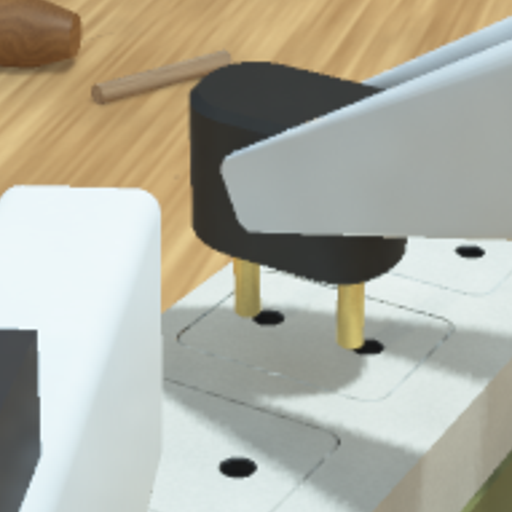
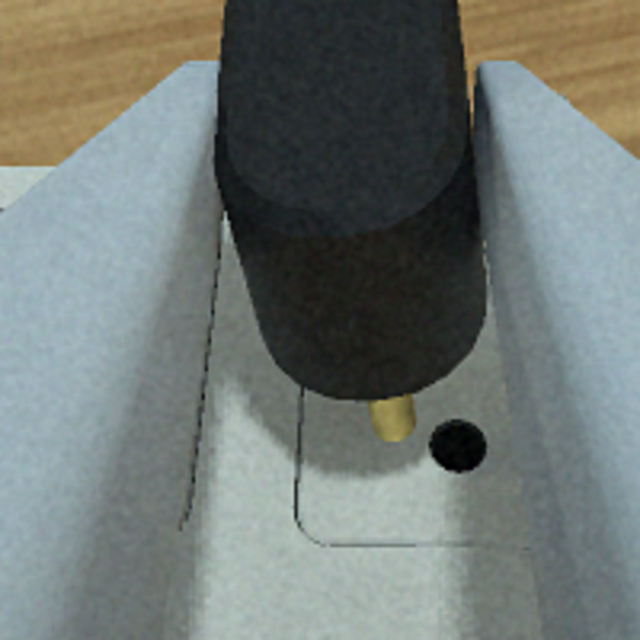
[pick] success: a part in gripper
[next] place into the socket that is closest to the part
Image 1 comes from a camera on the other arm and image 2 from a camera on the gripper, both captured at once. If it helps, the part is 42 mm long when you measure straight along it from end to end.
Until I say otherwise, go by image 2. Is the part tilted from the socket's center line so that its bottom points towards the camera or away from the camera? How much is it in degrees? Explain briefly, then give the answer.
Bottom at (392, 336)
30 mm back along its center line: (355, 145)
If it were straight, that would be at (386, 136)
The difference has a component of 7.9 px towards the camera
At about 8.6 px/mm, that's 7.9 / 8.6 = 0.9 mm
Its top leans asin(0.9 / 30) = 2° that way, so its bottom points away from the camera
Final answer: Away, 2°
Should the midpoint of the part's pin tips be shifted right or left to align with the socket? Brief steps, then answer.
Bottom at (392, 336), socket at (455, 359)
Gap along the axis ≈ 3.8 mm
Pushed straight in, it lands at (393, 358)
Its miss has a component of 61.7 px left
Scale that way ≈ 9.73 px/mm
Offset = 61.7 / 9.73 = 6.3 mm
Final answer: Right
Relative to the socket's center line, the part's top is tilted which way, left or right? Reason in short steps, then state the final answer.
Bottom at (392, 336)
30 mm back along its center line: (355, 145)
If it were straight, that would be at (386, 136)
The difference has a component of 30.5 px left
At about 11.22 px/mm, that's 30.5 / 11.22 = 2.7 mm
Its top leans asin(2.7 / 30) = 5° that way, so its bottom points right
Final answer: Left
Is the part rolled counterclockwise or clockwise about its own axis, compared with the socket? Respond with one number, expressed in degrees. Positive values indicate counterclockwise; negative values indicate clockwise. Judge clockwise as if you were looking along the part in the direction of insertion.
1
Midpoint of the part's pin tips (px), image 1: (298, 327)
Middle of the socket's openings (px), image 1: (317, 332)
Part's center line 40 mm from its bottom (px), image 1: (299, 111)
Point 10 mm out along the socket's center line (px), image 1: (318, 279)
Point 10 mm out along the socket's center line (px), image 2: (455, 300)
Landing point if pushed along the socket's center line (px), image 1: (297, 348)
